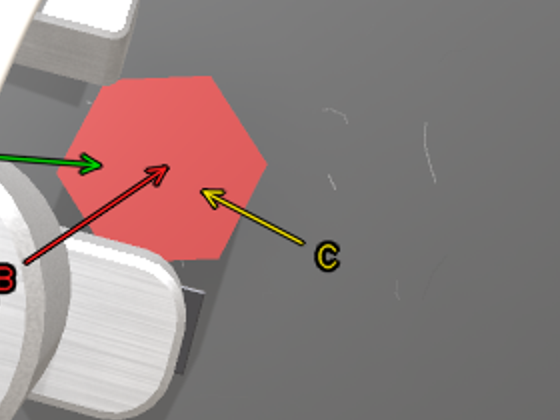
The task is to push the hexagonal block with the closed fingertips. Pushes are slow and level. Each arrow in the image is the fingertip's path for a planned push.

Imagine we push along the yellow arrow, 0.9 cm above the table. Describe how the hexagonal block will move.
It slides along with almost no turn.
